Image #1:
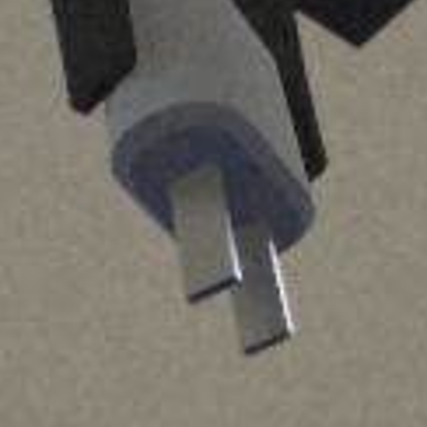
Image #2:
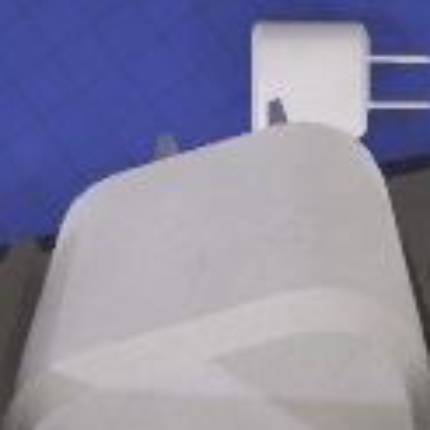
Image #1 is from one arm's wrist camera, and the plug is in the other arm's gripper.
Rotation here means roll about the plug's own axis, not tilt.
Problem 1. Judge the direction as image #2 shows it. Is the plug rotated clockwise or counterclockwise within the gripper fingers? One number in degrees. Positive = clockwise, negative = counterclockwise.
-19

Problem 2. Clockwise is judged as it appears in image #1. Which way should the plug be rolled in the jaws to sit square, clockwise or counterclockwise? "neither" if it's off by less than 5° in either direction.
counterclockwise

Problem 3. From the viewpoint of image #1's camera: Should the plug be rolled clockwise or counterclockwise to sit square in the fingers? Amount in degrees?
19° counterclockwise
